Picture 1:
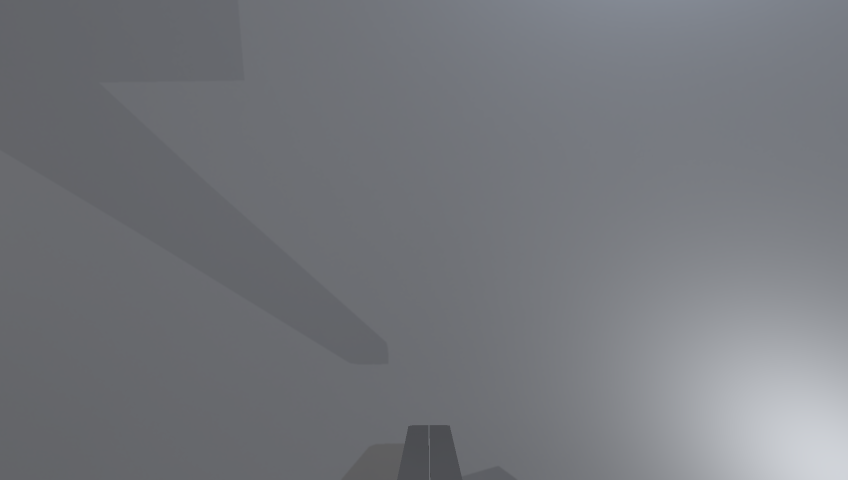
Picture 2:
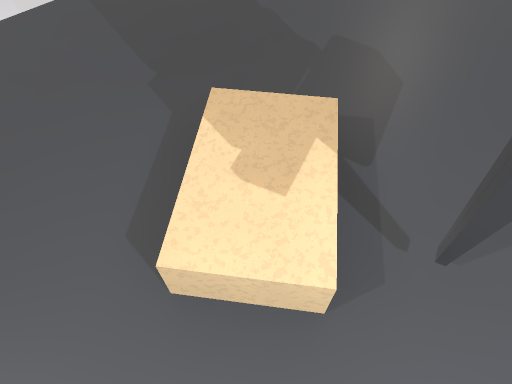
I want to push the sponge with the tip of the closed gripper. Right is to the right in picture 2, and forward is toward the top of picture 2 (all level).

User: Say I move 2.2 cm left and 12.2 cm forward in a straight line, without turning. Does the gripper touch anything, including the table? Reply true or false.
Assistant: false
